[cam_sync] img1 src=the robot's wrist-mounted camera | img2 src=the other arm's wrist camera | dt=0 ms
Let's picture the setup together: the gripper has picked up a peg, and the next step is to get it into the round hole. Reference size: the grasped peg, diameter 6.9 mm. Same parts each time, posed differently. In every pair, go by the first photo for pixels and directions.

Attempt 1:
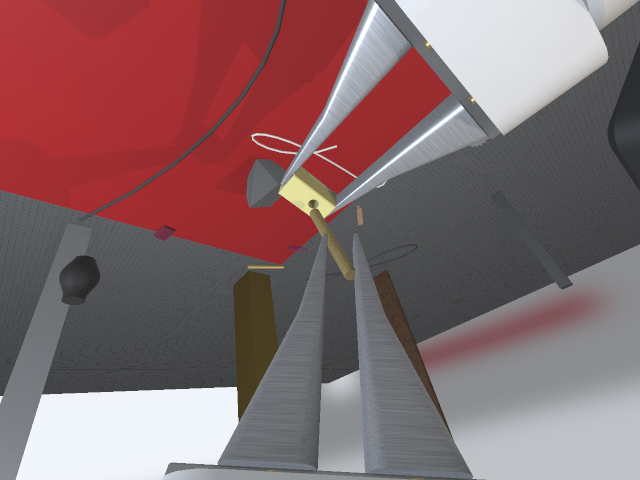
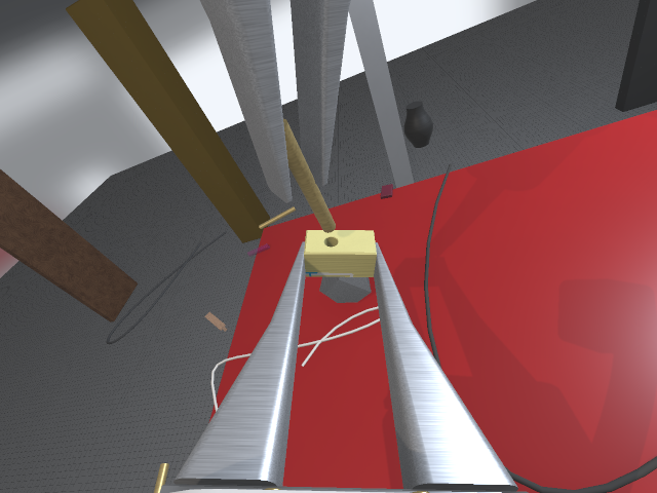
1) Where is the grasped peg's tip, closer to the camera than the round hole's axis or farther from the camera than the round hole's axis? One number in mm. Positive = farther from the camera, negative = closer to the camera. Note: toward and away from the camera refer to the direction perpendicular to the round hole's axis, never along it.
-0.3
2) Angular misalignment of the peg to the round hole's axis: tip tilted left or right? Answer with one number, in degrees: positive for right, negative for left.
-21.0
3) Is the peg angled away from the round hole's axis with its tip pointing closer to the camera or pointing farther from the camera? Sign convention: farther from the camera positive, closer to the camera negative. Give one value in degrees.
2.9
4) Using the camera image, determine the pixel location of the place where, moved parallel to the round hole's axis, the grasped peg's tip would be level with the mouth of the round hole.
(315, 204)
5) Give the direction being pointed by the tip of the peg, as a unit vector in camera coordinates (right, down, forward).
[-0.32, -0.58, 0.75]

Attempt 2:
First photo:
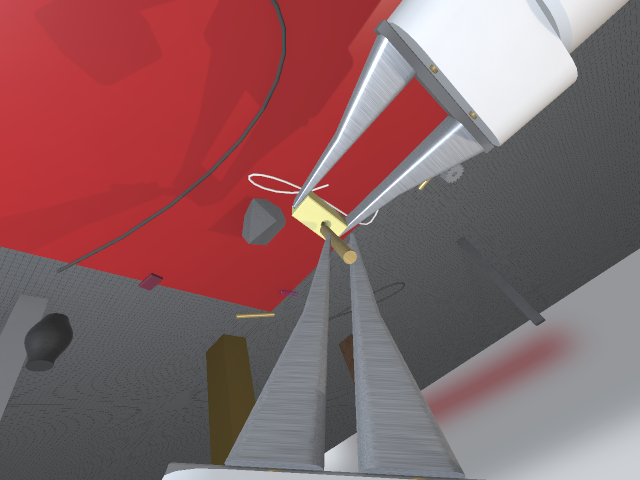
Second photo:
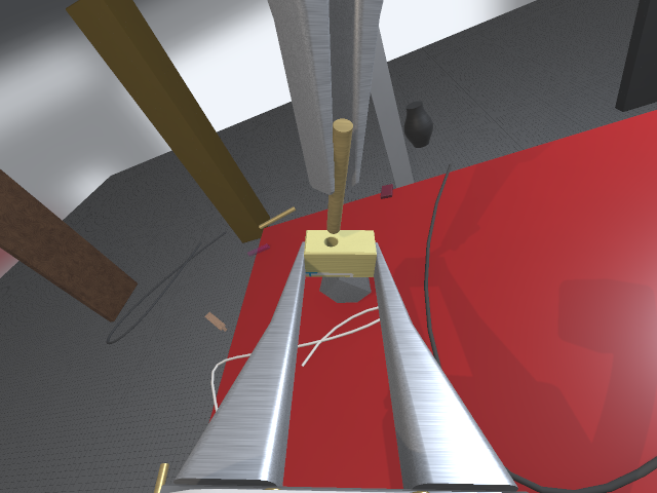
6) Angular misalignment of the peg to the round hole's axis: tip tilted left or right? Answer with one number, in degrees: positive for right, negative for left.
-9.3
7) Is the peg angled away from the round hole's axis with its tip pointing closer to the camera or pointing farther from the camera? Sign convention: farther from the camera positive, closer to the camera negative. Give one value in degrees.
11.2
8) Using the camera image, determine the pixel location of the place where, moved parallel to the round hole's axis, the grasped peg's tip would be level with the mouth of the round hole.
(323, 225)
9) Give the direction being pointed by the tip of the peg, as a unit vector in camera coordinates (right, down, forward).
[-0.19, -0.25, 0.95]

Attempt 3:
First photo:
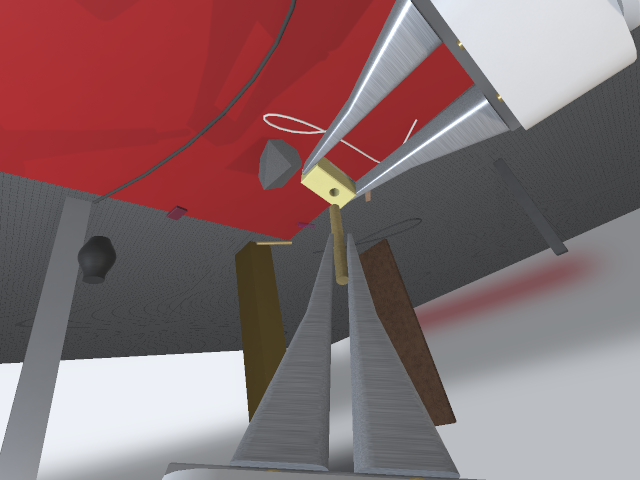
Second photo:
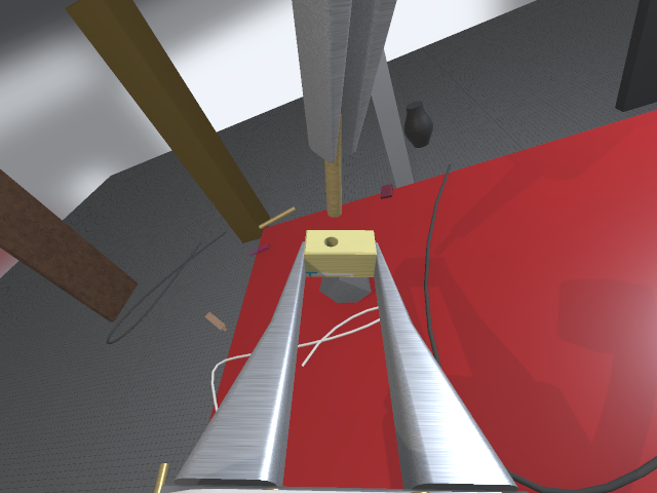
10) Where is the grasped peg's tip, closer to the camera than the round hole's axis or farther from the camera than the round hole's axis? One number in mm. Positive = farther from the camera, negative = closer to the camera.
-2.4
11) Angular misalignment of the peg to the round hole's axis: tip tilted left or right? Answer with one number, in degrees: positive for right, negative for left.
-4.0
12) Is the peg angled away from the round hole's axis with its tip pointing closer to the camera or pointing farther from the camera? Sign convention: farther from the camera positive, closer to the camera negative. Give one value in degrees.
1.7
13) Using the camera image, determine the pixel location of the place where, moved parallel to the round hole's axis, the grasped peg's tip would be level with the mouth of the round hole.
(334, 189)
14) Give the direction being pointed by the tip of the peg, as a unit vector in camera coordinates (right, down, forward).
[-0.03, -0.68, 0.73]

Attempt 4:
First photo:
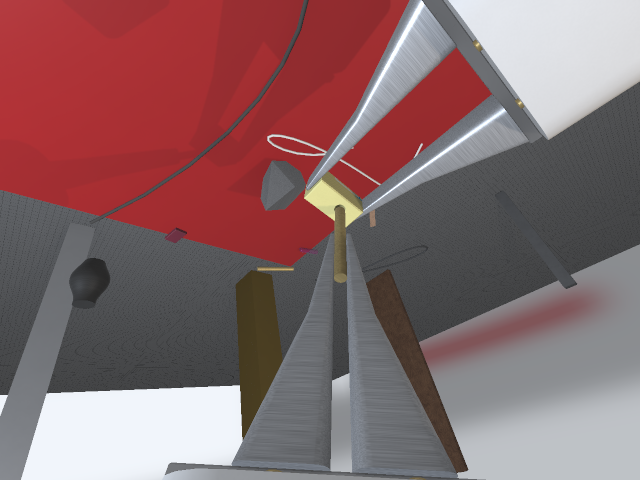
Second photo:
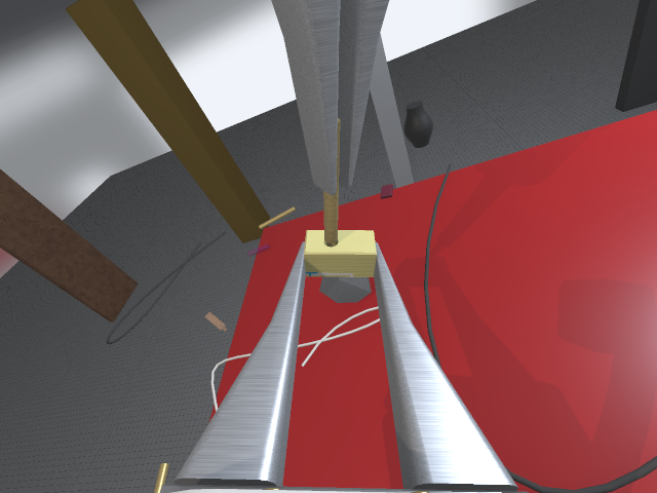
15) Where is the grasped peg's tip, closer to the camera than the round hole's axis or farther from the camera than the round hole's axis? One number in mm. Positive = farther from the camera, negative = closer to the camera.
0.0
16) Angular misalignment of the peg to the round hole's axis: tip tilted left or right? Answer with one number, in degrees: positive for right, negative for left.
0.0
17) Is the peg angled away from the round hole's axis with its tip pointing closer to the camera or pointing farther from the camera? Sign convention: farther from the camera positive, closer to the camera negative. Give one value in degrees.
0.0
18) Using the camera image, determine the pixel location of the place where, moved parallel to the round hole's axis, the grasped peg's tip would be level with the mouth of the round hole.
(340, 209)
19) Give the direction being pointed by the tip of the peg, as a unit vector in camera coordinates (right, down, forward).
[0.05, -0.63, 0.78]
